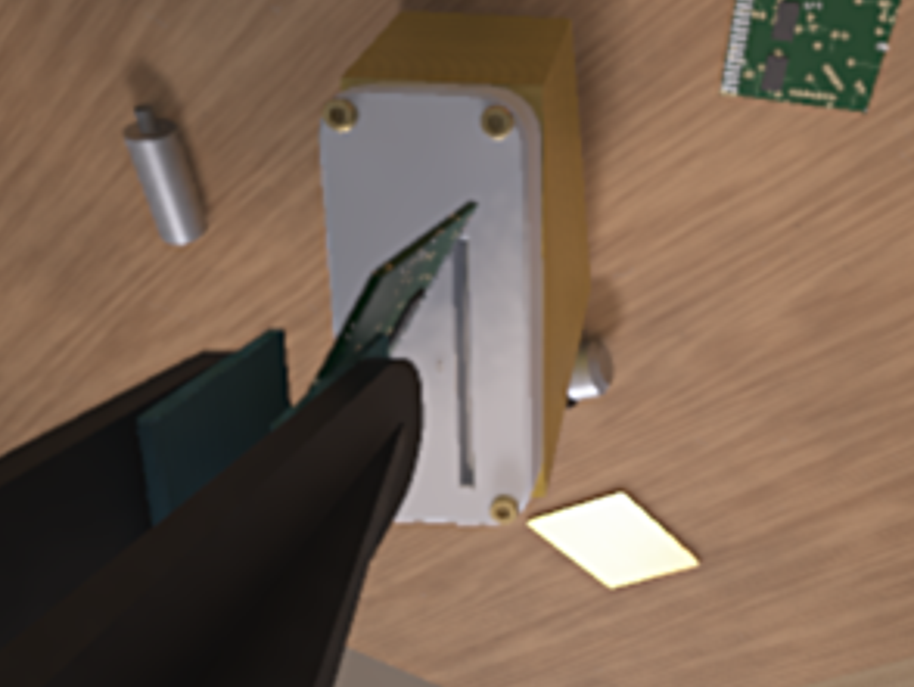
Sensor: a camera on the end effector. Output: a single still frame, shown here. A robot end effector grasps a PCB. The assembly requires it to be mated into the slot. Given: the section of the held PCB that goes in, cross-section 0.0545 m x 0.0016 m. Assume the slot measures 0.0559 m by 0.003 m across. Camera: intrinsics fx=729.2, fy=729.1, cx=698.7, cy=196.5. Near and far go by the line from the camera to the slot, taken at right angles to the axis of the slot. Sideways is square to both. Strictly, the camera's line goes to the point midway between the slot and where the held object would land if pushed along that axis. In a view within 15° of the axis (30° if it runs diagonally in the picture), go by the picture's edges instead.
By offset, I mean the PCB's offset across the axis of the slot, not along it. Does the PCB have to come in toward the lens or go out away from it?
out
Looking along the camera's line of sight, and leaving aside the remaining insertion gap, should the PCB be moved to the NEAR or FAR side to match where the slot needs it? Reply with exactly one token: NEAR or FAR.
FAR
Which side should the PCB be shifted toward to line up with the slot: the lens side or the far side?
the far side
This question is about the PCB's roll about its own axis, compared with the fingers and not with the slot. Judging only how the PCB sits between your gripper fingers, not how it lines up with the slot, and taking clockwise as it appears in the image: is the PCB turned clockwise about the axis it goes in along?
Yes
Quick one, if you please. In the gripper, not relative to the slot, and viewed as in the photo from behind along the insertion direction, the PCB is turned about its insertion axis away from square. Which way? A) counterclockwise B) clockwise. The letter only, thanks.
B
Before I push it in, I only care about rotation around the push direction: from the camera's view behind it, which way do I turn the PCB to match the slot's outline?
Counterclockwise
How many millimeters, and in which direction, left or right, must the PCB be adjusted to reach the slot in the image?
13.7 mm, right
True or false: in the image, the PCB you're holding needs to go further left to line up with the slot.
False
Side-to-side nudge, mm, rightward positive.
13.7 mm
